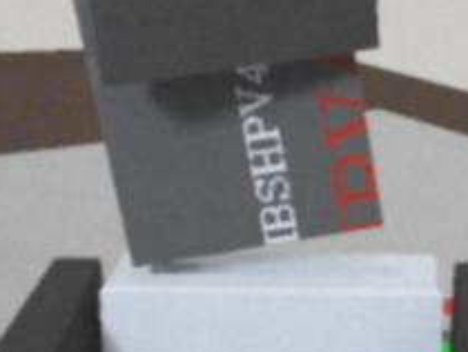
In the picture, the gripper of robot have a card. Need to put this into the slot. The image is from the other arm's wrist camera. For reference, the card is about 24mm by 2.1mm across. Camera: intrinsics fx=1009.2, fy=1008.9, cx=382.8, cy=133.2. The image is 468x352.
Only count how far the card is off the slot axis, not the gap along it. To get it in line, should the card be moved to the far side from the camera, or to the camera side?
To the far side from the camera, 1.6 mm.
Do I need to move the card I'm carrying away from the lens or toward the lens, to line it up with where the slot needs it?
I need to move it away from the lens.
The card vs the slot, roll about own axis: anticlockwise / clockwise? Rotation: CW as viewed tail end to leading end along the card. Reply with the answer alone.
anticlockwise
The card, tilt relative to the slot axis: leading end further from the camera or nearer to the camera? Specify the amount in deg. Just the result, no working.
nearer, 2°
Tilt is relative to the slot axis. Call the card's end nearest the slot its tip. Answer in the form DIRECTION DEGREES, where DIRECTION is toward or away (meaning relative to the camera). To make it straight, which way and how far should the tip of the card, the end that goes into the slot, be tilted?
away 2
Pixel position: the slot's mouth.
[276, 269]
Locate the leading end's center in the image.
[259, 244]
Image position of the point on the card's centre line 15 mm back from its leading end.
[229, 91]
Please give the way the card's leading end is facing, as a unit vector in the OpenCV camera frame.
[0.16, 0.96, 0.22]
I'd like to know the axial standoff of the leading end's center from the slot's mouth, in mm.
3.3 mm
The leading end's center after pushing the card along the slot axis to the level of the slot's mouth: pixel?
[259, 276]
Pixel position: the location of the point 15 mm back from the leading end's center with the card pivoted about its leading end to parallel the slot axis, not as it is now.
[257, 90]
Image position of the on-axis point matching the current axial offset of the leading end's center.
[276, 237]
